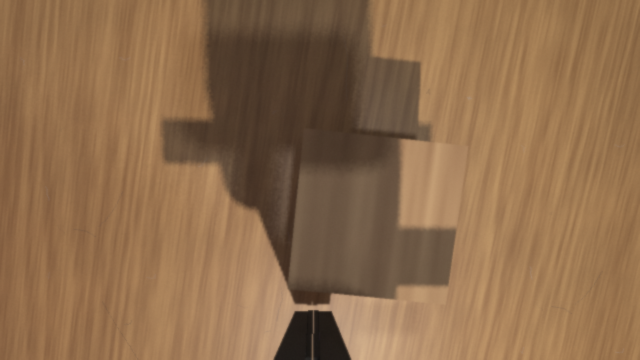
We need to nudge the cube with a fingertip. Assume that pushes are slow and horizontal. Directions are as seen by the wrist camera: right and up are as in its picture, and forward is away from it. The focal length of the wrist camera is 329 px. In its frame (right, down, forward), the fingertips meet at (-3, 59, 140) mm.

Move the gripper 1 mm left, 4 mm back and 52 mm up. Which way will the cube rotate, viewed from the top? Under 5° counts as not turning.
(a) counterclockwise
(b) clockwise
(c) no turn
b

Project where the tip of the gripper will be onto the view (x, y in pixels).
(311, 196)

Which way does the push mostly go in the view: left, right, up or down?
up

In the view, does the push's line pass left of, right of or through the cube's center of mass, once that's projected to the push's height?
Left of it

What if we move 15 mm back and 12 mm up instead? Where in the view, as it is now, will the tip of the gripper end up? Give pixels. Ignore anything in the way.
(312, 302)
